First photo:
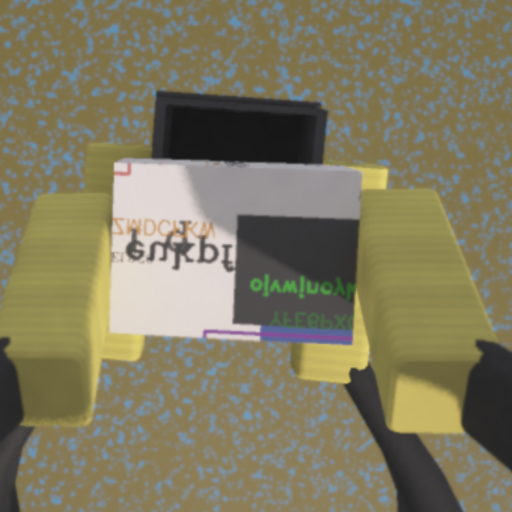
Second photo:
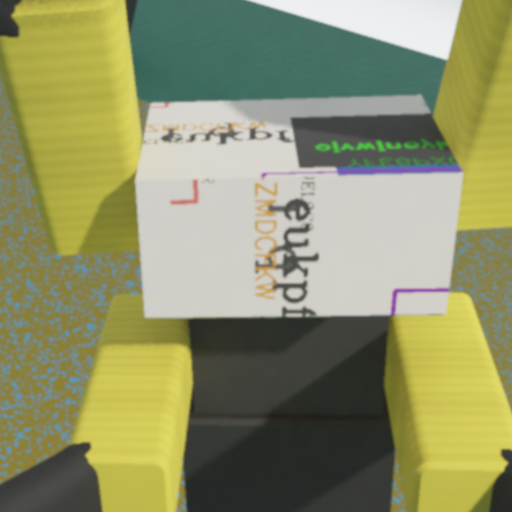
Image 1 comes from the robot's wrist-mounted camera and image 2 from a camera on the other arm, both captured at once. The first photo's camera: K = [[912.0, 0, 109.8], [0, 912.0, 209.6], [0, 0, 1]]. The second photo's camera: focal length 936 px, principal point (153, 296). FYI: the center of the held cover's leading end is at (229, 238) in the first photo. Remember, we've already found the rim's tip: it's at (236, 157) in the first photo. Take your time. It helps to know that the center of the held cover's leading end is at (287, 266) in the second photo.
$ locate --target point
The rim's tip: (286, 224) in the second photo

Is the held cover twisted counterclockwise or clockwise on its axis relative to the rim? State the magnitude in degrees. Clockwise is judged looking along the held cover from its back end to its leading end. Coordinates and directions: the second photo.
3° counterclockwise
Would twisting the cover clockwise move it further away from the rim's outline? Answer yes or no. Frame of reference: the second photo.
No
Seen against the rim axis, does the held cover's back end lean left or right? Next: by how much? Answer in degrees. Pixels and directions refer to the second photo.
1° right
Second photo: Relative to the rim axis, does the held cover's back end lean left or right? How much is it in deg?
1° right
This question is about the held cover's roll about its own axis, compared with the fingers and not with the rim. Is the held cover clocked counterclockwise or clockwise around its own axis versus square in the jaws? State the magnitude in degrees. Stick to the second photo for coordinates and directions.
3° clockwise
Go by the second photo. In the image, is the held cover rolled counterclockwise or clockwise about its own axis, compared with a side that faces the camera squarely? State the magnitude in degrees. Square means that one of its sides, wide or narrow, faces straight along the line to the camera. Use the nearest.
4° counterclockwise
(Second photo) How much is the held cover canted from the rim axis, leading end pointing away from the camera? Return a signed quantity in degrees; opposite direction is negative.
0
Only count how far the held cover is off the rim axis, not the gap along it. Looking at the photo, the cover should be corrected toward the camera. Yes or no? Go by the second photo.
No
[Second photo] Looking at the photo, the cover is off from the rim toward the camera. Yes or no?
Yes
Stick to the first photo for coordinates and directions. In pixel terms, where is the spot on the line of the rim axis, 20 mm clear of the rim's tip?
(240, 163)
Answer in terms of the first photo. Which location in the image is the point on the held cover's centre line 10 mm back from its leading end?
(231, 248)
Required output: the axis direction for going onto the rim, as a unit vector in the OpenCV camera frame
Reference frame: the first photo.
[0.11, -0.09, 0.99]
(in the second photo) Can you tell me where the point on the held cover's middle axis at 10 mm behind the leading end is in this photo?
(289, 181)
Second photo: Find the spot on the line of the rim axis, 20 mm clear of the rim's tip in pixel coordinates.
(287, 56)
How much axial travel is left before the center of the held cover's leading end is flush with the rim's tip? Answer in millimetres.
0.4 mm
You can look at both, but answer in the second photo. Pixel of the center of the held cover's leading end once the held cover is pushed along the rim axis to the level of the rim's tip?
(287, 270)
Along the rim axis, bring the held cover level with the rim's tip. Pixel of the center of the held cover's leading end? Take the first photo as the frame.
(228, 237)
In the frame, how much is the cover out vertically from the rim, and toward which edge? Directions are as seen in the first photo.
11.0 mm, toward the bottom edge
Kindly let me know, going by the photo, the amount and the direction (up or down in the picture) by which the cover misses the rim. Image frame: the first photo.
Down, 11.0 mm
